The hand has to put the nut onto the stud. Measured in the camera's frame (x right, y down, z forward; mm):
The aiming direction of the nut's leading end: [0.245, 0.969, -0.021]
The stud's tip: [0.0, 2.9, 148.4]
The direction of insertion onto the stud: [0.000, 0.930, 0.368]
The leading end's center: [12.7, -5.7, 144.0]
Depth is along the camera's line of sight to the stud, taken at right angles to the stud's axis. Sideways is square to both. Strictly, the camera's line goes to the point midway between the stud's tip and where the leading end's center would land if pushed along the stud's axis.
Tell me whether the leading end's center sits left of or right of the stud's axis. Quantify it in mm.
right, 12.8 mm
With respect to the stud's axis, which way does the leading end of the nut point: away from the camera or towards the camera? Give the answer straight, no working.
towards
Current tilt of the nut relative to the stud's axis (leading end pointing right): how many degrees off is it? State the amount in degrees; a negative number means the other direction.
+15
